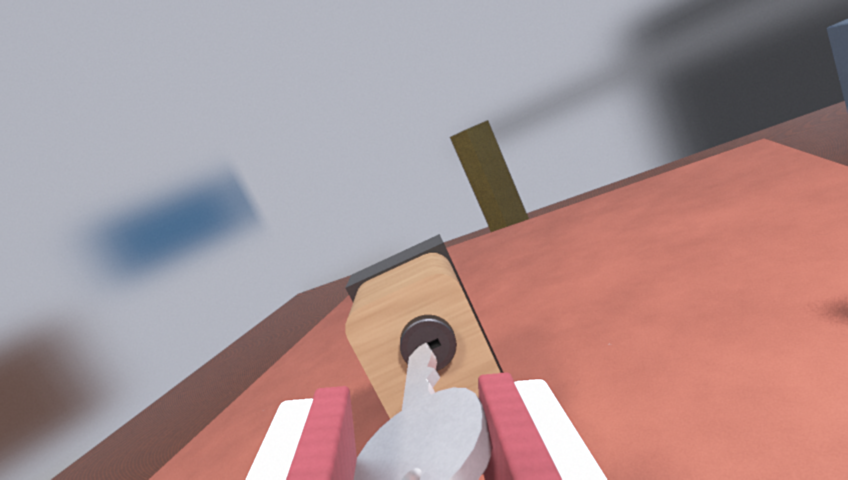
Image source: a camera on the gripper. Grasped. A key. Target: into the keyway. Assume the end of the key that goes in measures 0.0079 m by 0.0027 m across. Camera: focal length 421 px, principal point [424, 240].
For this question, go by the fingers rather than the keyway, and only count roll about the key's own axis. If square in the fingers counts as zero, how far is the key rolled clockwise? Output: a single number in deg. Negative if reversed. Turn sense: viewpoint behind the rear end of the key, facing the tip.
-28.5
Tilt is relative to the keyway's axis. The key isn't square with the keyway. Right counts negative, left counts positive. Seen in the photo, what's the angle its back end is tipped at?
4.1°
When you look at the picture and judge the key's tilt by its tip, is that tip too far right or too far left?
The tip is too far right.
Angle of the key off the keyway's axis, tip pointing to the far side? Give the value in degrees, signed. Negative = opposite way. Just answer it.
0.8
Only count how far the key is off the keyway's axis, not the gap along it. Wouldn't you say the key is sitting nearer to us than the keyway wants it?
Yes
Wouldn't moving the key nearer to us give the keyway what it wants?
No
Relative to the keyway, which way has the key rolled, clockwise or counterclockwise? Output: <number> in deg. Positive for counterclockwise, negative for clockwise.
7.1
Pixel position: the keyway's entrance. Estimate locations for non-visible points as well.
[428, 346]
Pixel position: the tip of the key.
[425, 348]
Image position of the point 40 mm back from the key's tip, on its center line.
[419, 446]
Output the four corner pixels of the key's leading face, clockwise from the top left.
[418, 347], [426, 342], [431, 350], [423, 355]
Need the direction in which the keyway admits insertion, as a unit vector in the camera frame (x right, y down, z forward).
[-0.05, -0.18, 0.98]
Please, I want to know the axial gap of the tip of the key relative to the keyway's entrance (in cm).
2.36 cm
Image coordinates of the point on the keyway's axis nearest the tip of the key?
[433, 383]
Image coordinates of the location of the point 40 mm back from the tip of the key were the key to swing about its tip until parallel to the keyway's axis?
[435, 447]
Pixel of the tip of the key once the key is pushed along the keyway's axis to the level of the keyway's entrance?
[421, 317]
